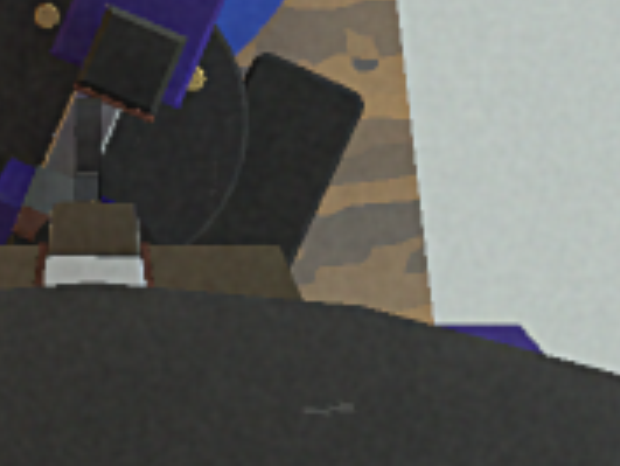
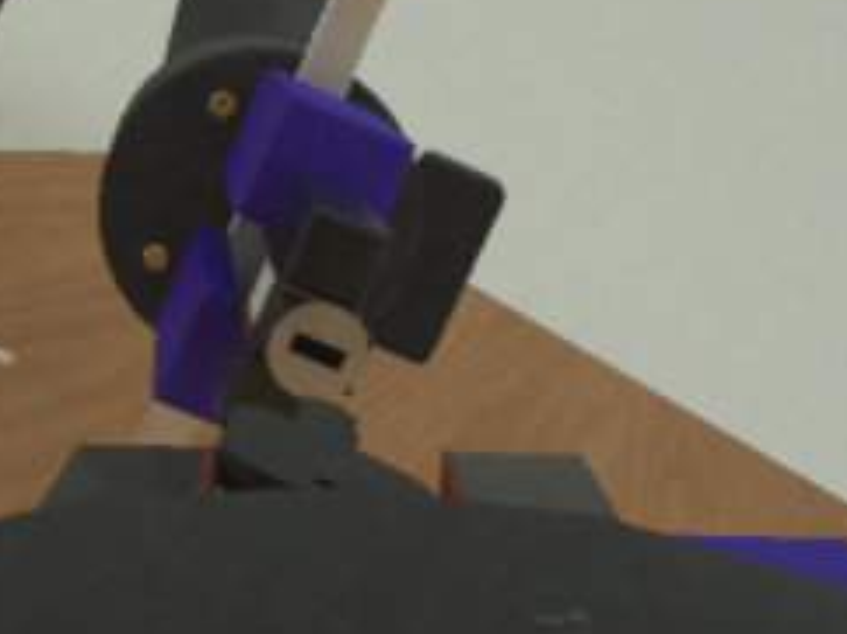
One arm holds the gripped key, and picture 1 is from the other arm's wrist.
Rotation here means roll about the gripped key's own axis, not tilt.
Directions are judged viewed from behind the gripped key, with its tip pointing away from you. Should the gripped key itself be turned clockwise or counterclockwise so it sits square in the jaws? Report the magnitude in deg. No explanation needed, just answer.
counterclockwise, 23 degrees
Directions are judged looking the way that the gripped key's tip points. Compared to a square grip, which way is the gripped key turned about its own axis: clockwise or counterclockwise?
clockwise
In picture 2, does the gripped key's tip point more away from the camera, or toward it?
away
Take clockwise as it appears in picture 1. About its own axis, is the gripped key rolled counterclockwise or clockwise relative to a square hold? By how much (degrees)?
counterclockwise, 23 degrees
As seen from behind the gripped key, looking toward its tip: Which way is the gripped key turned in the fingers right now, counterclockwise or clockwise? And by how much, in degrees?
clockwise, 23 degrees
